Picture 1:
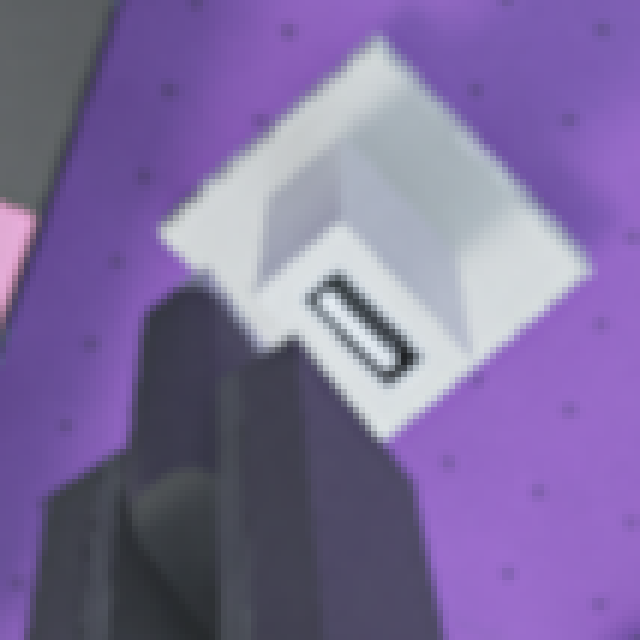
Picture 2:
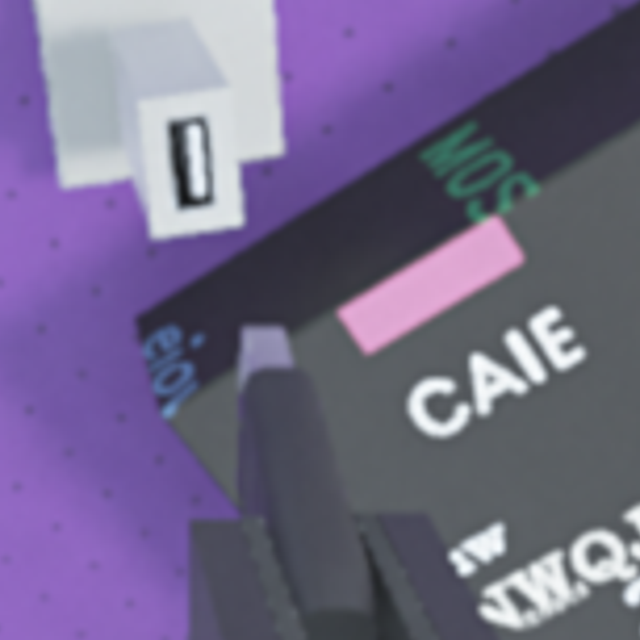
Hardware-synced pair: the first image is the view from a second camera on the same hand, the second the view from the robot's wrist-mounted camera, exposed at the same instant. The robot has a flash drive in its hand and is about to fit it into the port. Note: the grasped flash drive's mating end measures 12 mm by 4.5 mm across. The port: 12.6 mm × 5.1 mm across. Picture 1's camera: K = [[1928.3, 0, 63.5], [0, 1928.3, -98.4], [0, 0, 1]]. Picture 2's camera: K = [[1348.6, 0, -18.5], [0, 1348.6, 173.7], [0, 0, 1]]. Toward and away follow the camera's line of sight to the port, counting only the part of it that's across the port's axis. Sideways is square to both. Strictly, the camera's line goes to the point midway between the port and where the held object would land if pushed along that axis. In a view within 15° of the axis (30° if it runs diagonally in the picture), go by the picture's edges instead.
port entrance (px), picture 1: (363, 328)
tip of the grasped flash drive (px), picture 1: (227, 333)
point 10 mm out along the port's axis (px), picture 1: (364, 369)
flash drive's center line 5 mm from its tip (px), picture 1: (228, 353)
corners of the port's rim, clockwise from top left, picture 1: (300, 299), (338, 266), (426, 358), (387, 389)
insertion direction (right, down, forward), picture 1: [0.14, -0.17, 0.97]
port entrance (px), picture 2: (191, 164)
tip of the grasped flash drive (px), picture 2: (260, 371)
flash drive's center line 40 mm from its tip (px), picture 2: (318, 623)
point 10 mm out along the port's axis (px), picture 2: (205, 196)
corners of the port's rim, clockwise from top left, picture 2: (166, 121), (207, 115), (215, 205), (175, 211)
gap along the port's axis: 26.0 mm
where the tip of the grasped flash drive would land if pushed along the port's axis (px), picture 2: (216, 266)
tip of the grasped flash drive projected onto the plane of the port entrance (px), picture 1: (243, 231)
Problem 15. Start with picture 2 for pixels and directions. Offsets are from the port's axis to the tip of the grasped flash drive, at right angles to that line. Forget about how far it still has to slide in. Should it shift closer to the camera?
Yes
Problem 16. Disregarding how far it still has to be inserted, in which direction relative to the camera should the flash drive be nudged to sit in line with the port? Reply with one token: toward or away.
toward
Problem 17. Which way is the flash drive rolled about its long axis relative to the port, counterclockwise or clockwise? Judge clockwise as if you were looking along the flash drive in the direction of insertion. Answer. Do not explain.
clockwise
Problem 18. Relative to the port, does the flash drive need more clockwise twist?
No.
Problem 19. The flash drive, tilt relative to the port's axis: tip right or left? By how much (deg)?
right, 5°
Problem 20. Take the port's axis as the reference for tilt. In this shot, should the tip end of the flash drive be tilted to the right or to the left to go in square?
It should be tilted to the left.
